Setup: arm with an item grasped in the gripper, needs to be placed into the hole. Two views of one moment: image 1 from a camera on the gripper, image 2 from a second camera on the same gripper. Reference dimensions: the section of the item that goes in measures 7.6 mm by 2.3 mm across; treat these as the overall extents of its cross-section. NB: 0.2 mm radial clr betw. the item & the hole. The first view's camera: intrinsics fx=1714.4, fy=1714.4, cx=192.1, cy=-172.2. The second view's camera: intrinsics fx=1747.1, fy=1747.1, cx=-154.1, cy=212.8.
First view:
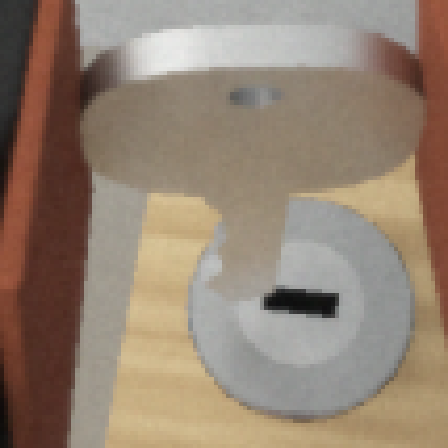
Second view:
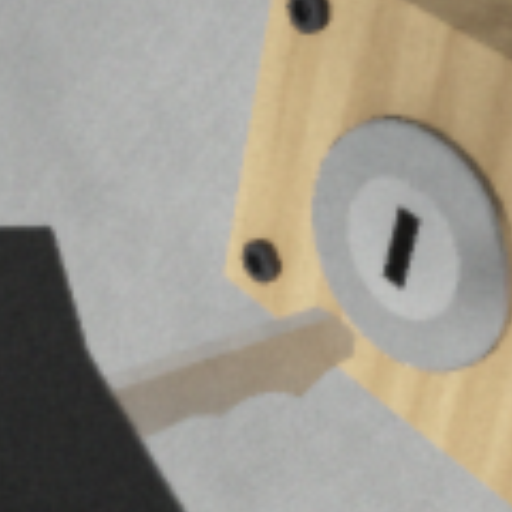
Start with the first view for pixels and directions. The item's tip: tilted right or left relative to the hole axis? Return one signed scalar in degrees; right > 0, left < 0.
-4.8
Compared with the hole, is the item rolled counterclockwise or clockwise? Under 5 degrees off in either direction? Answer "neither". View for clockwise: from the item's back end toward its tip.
Counterclockwise
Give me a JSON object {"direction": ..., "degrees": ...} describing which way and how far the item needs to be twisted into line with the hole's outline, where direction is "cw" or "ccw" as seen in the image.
{"direction": "cw", "degrees": 9.9}
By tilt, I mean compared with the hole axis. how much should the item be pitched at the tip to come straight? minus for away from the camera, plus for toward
+4.1°
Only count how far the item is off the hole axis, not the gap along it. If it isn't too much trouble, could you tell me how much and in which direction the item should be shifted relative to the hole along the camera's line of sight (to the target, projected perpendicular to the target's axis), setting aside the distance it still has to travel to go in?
0.8 mm away from the camera
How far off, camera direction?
0.8 mm too close to the camera.
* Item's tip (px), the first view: (235, 291)
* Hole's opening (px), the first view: (300, 302)
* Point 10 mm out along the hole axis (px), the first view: (296, 267)
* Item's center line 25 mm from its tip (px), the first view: (242, 208)
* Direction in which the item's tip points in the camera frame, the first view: [-0.01, 0.53, 0.85]
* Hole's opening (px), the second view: (401, 248)
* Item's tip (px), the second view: (345, 340)
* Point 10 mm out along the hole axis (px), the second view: (319, 278)
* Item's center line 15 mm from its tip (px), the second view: (224, 382)
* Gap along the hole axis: 7.7 mm
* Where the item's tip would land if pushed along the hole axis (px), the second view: (407, 315)
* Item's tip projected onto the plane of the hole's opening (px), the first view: (239, 317)
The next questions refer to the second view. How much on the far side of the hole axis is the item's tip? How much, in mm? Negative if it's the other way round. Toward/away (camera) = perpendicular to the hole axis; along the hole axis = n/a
2.9
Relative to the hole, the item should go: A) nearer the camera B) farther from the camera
A
